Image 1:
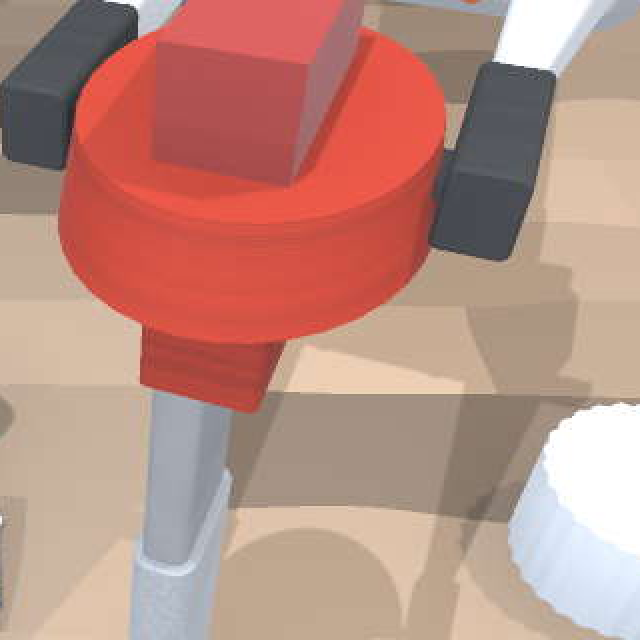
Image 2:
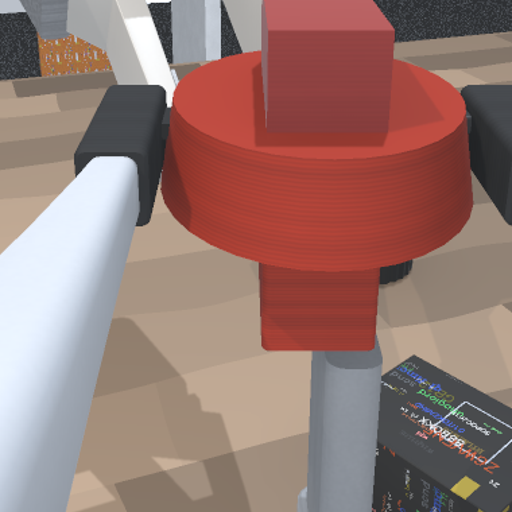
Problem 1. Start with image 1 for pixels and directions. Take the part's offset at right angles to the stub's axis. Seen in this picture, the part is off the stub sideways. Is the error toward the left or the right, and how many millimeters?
Toward the right, 4.1 mm

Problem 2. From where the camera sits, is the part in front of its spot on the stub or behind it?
in front
